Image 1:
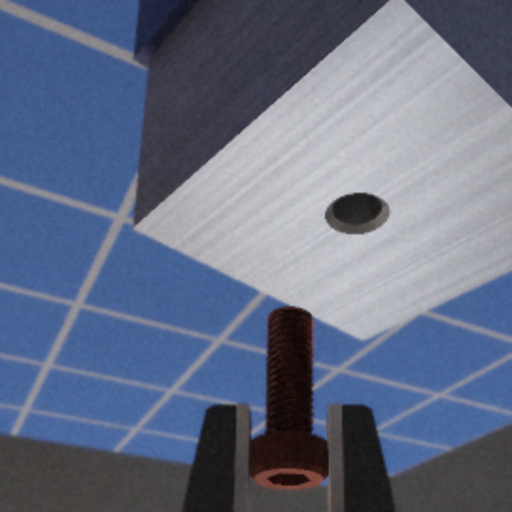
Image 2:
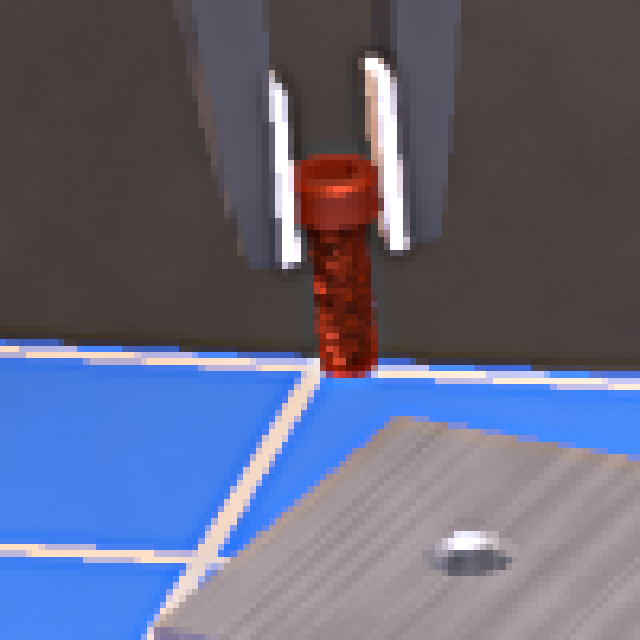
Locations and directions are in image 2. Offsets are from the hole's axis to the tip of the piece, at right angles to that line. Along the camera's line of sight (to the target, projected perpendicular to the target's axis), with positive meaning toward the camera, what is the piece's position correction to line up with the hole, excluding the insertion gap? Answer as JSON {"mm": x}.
{"mm": 3.4}
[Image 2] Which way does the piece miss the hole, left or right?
left
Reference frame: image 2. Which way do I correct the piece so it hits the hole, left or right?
right
